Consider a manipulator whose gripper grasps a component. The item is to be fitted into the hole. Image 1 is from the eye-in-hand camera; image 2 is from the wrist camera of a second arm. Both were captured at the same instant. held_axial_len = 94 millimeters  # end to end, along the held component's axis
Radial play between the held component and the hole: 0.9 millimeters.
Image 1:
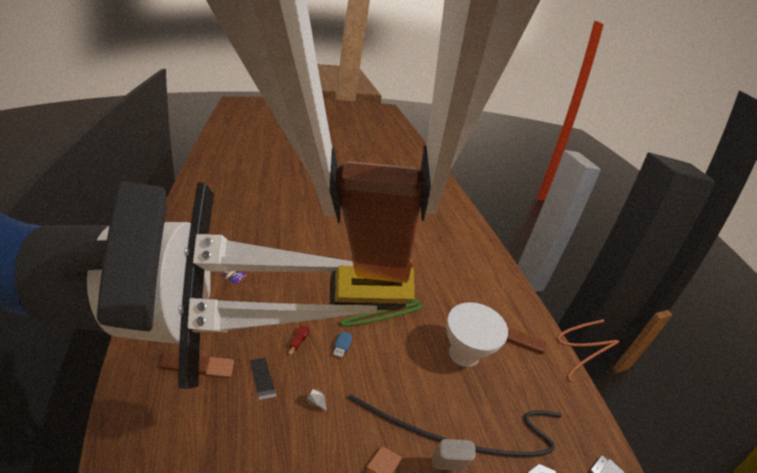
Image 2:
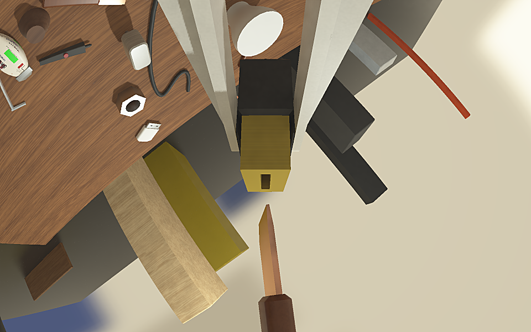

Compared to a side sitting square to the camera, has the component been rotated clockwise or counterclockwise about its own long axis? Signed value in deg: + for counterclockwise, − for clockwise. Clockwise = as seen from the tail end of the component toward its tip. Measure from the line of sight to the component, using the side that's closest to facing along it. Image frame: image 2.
-9
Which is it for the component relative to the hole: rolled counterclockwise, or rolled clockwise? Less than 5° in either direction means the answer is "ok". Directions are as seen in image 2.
clockwise
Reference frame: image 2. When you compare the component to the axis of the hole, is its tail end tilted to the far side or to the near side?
near side
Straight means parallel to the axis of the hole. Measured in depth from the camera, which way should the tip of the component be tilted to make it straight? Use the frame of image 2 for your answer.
Toward the camera
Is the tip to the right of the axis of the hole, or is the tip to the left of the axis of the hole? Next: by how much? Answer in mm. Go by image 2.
1 mm left
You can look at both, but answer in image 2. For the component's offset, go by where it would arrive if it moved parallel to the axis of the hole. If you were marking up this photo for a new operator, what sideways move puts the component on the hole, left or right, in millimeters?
Right, 1 mm
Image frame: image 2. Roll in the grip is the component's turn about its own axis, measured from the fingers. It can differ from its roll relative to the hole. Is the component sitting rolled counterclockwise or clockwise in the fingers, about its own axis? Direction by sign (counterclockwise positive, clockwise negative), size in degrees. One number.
-8
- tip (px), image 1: [382, 279]
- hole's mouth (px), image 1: [377, 282]
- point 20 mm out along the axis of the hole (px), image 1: [385, 274]
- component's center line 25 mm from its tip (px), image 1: [381, 261]
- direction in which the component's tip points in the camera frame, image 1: [0.02, 0.40, 0.92]
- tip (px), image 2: [263, 215]
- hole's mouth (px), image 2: [265, 182]
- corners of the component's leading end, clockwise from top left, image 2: [266, 204], [269, 204], [261, 224], [258, 224]
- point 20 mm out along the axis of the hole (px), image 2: [265, 233]
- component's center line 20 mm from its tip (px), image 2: [269, 265]
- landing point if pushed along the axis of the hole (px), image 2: [263, 182]
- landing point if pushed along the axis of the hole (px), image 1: [377, 283]
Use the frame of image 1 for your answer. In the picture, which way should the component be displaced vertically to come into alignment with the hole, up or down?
Up
